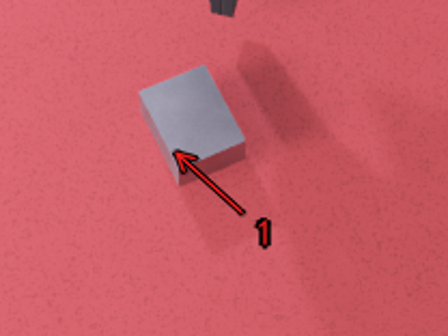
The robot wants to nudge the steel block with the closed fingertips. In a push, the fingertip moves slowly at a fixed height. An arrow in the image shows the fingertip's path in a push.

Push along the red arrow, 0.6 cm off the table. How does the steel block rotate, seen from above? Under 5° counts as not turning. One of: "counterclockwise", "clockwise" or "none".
clockwise
